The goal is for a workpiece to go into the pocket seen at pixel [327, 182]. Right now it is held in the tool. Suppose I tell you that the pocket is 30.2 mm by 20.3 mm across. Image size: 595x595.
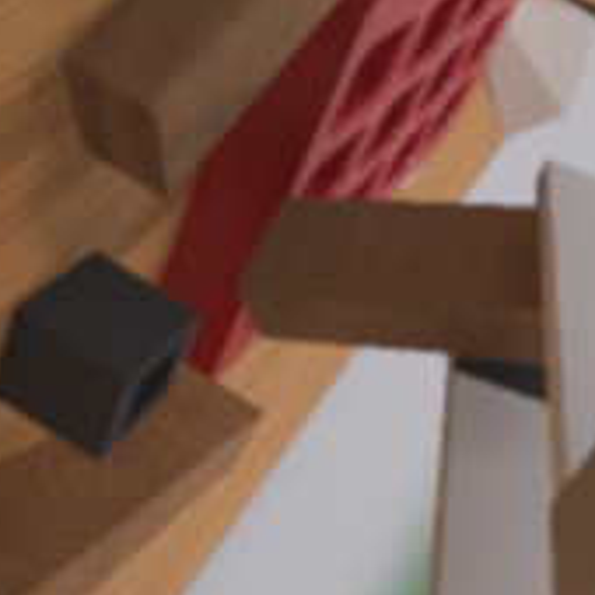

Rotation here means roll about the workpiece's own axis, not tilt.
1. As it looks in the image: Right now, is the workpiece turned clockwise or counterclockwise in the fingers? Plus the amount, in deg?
20 deg counterclockwise
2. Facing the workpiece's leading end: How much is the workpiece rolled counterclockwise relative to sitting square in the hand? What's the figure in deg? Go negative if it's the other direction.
-20
